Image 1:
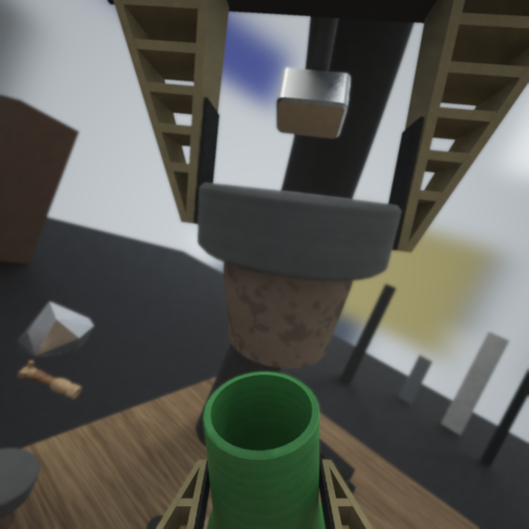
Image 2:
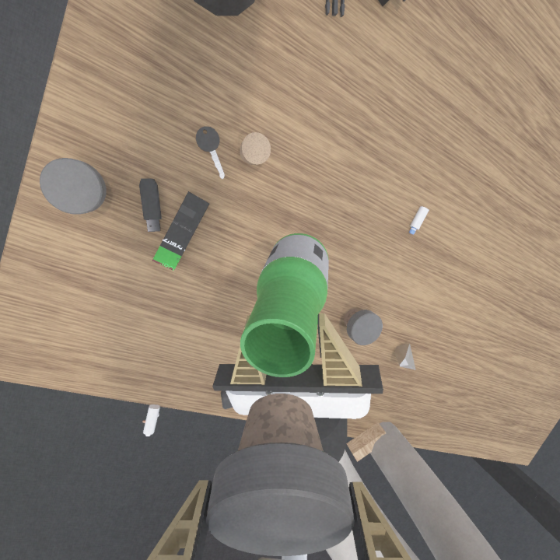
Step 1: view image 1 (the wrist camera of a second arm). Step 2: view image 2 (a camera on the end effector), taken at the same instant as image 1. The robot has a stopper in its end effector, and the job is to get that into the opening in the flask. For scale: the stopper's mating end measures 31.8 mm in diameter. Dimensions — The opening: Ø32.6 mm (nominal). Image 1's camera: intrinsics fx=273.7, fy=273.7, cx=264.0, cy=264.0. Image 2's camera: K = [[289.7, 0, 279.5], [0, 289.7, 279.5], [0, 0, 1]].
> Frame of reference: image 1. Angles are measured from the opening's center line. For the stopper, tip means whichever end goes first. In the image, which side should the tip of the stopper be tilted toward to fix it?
Right
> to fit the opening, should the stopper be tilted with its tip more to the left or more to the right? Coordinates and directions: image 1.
right
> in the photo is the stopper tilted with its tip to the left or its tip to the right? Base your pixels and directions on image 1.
left
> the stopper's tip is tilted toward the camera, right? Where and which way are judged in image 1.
no
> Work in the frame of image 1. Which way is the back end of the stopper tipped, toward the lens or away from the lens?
Toward the lens
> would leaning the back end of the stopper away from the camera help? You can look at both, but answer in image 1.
yes
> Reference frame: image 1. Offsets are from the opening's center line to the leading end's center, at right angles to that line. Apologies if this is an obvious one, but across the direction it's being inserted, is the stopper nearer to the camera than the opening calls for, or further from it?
nearer
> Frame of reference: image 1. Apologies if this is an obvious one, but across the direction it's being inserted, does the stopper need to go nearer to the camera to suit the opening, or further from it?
further
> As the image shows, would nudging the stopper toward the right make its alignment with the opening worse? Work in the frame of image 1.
Yes
